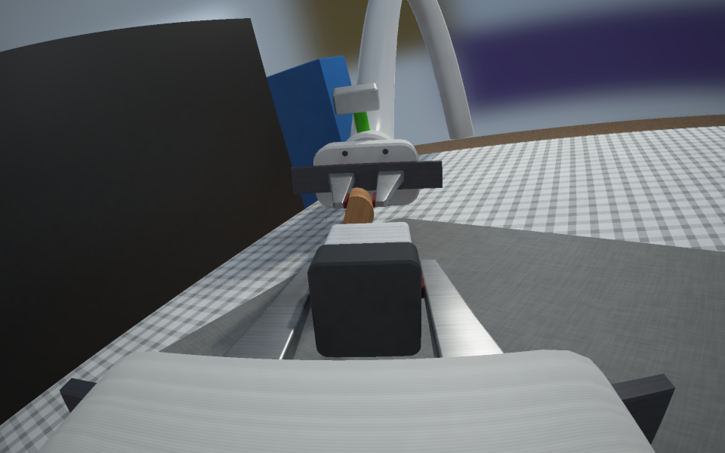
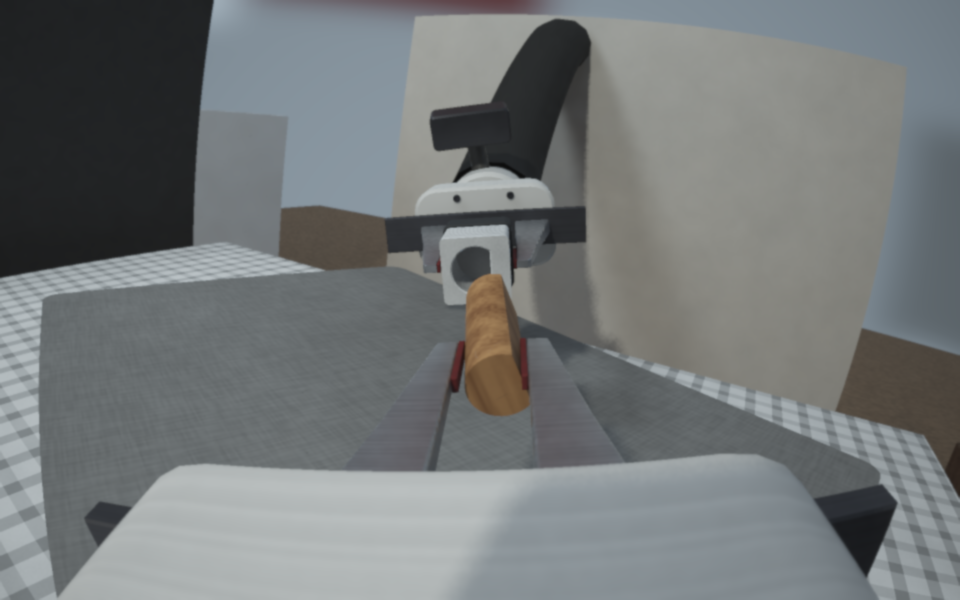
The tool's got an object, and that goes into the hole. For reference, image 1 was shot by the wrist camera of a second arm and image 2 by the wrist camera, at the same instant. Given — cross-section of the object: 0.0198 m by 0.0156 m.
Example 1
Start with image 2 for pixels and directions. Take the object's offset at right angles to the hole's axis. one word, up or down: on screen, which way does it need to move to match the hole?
down
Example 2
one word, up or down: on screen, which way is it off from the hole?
up
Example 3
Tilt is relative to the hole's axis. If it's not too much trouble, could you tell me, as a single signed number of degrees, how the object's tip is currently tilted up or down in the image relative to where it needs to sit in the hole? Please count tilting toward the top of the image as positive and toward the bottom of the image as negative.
+7°
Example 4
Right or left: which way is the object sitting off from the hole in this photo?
right
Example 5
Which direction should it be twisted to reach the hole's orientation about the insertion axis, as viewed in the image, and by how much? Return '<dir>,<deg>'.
clockwise,17
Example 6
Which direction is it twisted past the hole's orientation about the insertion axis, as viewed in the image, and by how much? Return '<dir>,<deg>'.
counterclockwise,17
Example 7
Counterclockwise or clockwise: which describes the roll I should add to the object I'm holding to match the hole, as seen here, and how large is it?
Clockwise, 17°.
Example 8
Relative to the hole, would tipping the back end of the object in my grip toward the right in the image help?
No
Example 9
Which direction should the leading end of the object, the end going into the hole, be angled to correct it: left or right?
right
